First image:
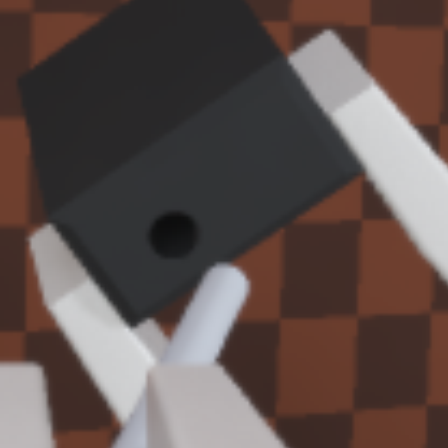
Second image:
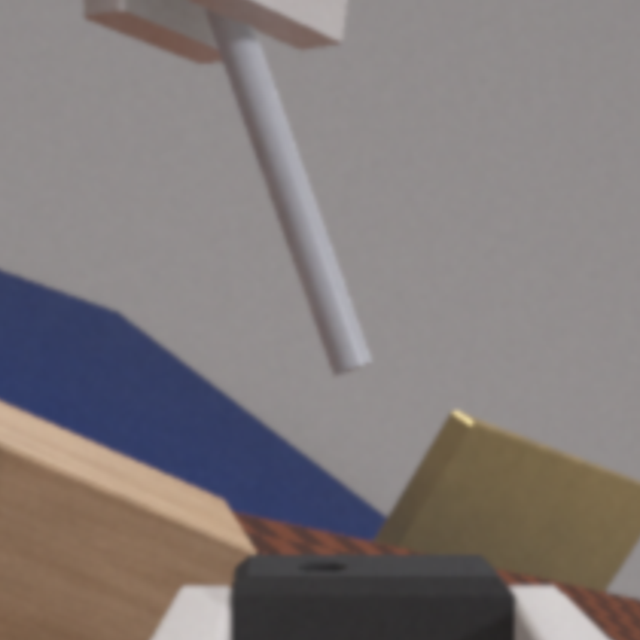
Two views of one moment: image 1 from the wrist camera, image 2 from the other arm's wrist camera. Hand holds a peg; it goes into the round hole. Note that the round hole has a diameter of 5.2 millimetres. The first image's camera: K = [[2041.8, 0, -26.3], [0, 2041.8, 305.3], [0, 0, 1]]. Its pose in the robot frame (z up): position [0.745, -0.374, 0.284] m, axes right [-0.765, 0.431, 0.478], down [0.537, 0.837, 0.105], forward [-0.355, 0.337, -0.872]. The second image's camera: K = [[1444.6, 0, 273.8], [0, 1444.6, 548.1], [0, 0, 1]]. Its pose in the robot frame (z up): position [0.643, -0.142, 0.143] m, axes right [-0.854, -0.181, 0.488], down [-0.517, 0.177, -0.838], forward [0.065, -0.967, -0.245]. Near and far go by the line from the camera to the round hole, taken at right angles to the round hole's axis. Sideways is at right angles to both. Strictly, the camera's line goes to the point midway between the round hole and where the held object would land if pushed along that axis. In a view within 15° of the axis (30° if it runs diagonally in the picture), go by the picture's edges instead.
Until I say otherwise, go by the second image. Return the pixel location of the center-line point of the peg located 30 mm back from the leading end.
(259, 105)
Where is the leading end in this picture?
(352, 369)
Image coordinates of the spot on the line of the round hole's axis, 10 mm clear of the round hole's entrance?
(322, 476)
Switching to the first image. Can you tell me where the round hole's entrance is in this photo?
(173, 237)
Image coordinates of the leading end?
(225, 285)
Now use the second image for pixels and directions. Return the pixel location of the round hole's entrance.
(322, 566)
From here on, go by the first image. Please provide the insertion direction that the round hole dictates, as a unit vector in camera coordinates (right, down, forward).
[-0.03, -0.36, 0.93]
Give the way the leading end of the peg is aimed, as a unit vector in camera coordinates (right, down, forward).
[0.32, -0.42, 0.85]
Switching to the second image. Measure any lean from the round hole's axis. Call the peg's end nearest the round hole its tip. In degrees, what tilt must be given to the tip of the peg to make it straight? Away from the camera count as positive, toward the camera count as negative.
+7.0°
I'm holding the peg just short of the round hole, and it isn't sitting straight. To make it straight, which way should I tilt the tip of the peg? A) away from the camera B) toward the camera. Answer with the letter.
A
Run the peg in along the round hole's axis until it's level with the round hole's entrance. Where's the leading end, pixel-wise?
(350, 565)
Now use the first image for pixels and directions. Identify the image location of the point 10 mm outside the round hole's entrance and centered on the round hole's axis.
(186, 269)
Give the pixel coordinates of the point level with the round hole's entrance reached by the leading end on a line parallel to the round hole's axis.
(195, 214)
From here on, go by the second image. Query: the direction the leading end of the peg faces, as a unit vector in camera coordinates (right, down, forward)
[0.34, 0.94, 0.04]
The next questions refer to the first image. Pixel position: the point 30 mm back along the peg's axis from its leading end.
(149, 434)
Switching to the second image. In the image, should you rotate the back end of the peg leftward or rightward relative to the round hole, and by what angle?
Rightward, 20.0°
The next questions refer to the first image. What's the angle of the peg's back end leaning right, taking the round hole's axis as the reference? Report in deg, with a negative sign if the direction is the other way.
-20.9
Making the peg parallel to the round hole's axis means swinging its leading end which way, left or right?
Left
